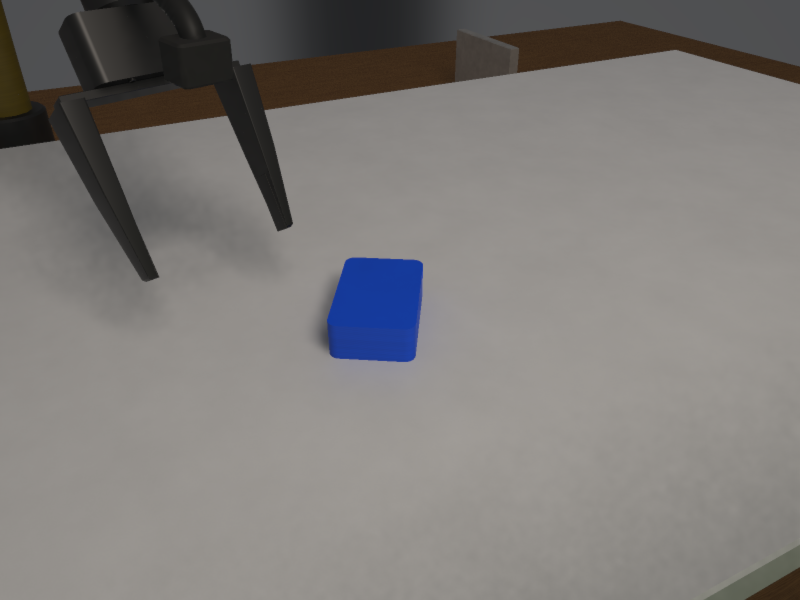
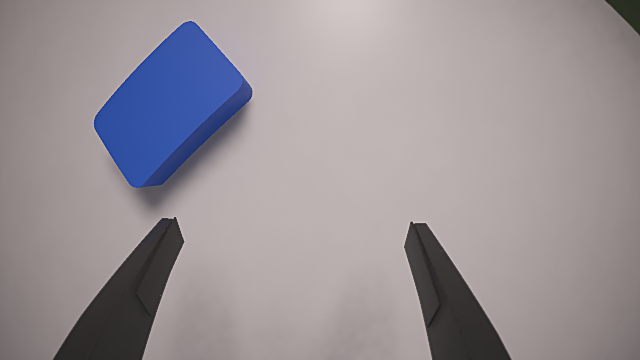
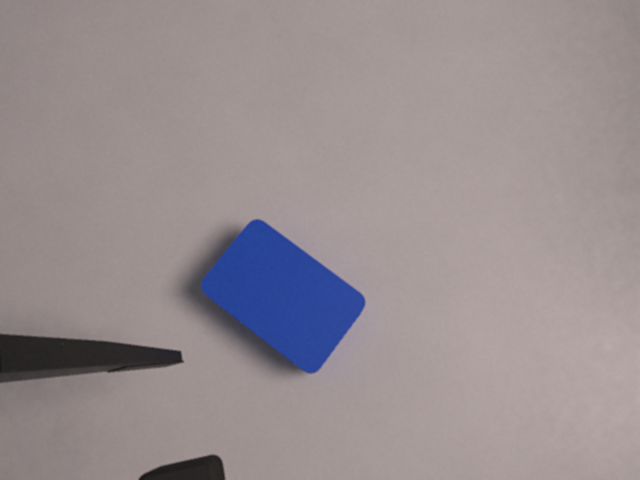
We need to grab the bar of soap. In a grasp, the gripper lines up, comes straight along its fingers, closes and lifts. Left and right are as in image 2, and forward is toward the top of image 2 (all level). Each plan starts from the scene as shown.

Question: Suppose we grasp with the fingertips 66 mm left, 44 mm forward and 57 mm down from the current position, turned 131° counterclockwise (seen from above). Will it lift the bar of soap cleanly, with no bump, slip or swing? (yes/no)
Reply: no

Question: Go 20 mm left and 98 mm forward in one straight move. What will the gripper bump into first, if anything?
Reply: Nothing

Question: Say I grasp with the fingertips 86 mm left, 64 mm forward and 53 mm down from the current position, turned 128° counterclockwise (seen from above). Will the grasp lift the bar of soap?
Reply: Yes.

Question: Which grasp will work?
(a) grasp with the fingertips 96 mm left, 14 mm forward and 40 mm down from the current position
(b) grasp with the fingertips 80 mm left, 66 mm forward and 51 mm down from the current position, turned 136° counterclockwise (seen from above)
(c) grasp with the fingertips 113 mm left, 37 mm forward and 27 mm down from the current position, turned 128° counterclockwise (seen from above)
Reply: (b)

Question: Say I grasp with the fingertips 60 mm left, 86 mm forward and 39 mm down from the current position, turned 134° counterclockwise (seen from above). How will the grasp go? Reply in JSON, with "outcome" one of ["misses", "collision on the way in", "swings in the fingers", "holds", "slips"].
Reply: {"outcome": "holds"}

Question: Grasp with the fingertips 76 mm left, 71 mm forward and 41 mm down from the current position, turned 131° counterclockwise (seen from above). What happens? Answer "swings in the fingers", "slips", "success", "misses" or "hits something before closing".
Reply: success

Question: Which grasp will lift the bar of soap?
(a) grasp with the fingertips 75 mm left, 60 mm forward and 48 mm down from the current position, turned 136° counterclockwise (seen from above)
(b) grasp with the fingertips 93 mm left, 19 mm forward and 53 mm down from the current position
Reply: (a)

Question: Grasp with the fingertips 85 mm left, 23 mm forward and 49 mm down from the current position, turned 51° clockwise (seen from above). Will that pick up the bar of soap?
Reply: No.

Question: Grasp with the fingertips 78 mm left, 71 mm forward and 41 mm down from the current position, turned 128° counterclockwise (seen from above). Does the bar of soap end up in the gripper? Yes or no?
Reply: Yes

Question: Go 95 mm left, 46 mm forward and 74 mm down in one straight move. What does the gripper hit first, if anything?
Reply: The bar of soap

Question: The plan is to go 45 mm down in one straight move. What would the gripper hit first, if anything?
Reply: Nothing
